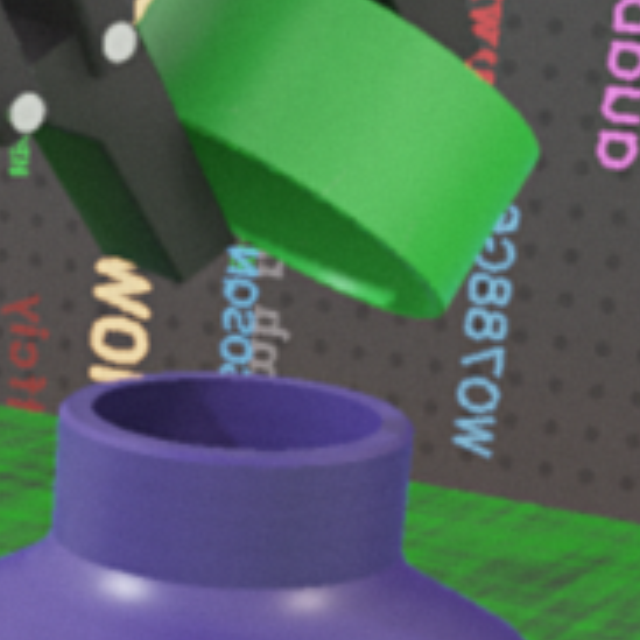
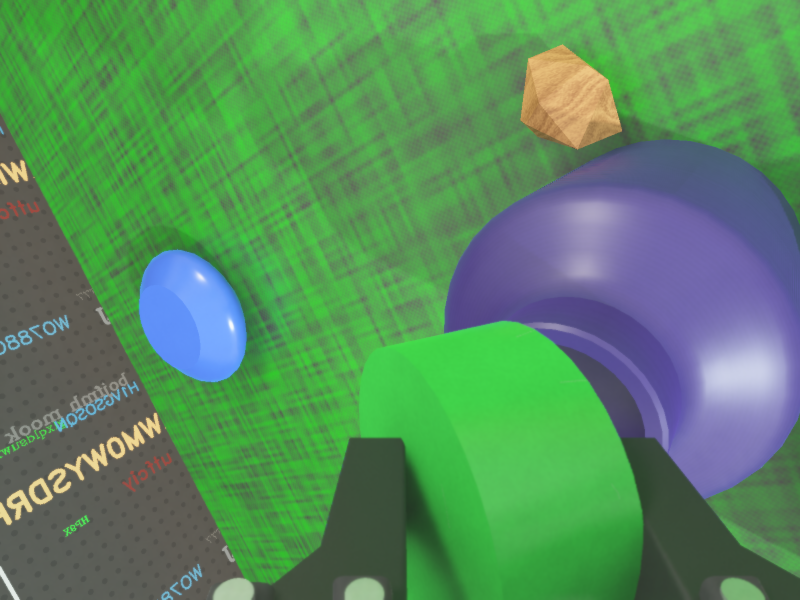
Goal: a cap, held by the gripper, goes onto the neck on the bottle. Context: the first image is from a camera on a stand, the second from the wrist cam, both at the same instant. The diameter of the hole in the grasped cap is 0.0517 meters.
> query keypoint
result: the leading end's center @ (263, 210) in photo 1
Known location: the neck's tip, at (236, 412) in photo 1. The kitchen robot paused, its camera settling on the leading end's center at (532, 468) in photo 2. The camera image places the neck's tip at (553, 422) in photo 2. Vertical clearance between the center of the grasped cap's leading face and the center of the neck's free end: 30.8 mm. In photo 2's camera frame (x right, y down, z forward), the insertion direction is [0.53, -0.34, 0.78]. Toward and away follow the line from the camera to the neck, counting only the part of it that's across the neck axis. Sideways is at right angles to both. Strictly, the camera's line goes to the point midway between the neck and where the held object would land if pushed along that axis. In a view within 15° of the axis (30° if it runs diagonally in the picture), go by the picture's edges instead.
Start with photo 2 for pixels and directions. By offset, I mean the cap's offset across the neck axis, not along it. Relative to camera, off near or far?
Near
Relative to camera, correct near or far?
Far
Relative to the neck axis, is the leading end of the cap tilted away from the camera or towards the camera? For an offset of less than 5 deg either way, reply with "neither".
Towards
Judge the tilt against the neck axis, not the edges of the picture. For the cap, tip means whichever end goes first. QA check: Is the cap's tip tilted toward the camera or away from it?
The tip is tilted 14° toward the camera.
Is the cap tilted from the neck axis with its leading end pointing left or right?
Right
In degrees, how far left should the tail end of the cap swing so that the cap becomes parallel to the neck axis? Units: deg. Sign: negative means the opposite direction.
-32
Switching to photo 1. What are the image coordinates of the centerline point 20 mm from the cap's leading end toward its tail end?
(342, 80)
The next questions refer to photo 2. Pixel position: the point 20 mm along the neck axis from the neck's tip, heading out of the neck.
(522, 469)
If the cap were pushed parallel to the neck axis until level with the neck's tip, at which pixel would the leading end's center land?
(580, 391)
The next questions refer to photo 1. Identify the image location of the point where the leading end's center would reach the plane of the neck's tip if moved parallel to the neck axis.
(245, 433)
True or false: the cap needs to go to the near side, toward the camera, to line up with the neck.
False
